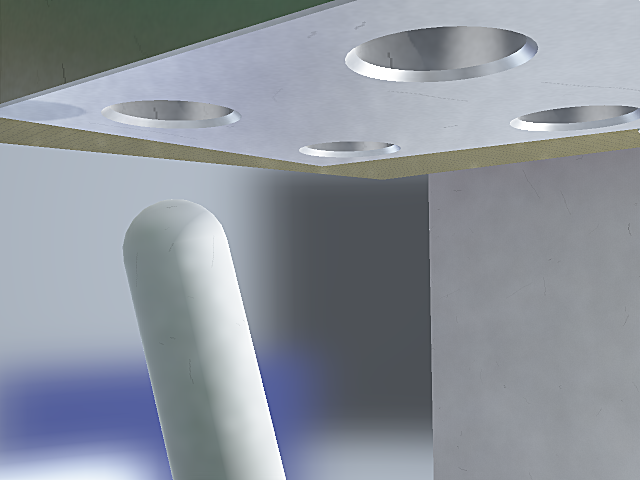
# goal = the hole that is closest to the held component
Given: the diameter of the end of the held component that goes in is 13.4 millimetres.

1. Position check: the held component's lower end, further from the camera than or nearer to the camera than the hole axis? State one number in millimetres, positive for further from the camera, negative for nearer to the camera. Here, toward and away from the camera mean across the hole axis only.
-4.8
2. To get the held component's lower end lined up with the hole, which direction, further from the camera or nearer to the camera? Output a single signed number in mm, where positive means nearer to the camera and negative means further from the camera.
-4.8
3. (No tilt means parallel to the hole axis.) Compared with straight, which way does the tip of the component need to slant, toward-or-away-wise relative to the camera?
Toward the camera
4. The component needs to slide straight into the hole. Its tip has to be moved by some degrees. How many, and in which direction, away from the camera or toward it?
8 degrees, toward the camera.
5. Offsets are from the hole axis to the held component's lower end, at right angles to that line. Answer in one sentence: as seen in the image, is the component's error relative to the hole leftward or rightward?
Its error is leftward.
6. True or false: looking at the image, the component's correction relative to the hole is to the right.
True
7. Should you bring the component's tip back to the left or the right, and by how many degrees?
The right, 12°
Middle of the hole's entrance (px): (172, 115)
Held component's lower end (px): (164, 202)
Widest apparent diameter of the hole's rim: 125 px
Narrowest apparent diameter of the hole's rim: 25 px
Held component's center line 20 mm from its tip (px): (200, 353)
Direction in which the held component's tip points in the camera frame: [-0.25, -0.96, 0.11]
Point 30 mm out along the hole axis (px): (174, 334)
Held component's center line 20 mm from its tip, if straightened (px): (166, 356)
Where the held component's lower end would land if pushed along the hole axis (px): (164, 108)
